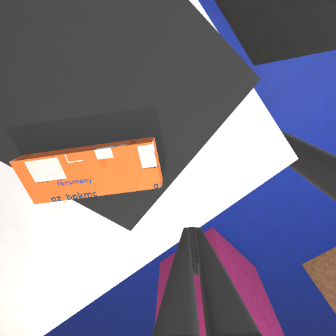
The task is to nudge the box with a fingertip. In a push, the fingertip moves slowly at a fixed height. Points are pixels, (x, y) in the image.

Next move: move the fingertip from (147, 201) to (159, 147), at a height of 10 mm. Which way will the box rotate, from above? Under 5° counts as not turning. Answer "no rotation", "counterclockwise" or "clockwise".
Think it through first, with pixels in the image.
In the image, it goes mostly up.
The center of mass is at (92, 171).
The push's line passes right of the center of mass.
Pushing up, right of the center of mass, turns it counterclockwise.
Answer: counterclockwise
